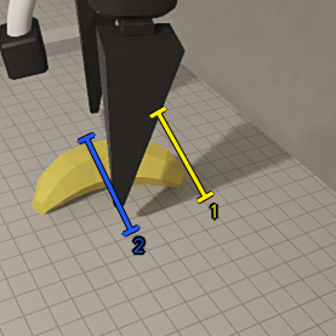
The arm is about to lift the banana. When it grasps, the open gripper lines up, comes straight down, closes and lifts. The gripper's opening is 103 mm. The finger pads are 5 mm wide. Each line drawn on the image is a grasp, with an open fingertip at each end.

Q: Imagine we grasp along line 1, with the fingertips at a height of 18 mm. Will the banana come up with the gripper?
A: No
